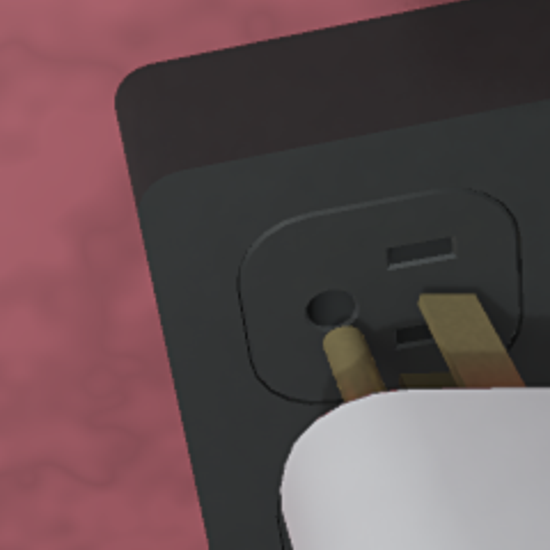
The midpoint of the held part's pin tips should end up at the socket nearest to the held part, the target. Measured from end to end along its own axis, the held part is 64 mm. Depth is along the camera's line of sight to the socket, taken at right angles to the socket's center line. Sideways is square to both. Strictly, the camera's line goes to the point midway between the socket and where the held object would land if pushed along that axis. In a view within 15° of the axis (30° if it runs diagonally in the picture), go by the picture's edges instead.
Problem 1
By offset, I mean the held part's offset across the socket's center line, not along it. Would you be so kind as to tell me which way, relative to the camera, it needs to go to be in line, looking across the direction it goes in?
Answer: Toward the camera
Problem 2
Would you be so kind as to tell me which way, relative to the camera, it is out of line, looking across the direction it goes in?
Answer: Away from the camera
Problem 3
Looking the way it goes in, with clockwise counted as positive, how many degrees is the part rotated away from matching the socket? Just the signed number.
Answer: +14
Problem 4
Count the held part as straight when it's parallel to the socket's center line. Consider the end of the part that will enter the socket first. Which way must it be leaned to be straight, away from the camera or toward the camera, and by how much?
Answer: Away from the camera, 3°
